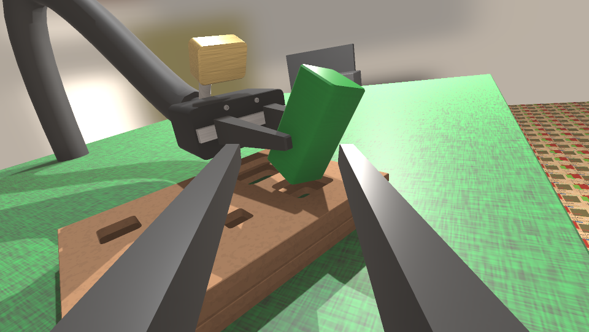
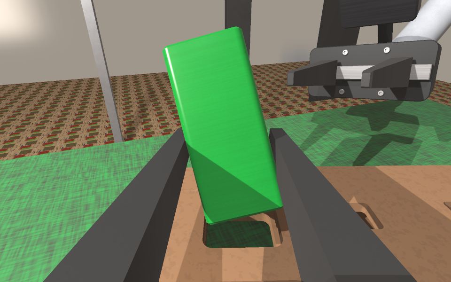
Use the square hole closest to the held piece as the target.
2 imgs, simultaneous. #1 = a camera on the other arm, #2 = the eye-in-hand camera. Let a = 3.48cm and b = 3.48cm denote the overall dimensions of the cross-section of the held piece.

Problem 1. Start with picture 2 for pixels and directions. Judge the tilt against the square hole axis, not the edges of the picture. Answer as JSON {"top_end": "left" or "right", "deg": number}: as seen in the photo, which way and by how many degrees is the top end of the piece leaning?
{"top_end": "left", "deg": 16}
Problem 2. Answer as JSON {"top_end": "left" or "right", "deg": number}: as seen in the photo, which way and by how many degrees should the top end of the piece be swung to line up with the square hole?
{"top_end": "right", "deg": 16}
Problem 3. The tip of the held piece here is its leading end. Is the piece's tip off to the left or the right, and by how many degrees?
The right, 16°
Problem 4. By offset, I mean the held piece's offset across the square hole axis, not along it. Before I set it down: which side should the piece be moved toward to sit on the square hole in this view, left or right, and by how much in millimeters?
Left, 2.3 millimeters
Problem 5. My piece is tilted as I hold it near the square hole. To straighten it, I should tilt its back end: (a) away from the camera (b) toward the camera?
b
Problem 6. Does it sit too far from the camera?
No.
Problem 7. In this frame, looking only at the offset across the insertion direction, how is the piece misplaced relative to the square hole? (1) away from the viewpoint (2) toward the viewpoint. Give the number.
2
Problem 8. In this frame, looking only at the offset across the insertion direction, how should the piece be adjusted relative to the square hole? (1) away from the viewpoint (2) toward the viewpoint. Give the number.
1
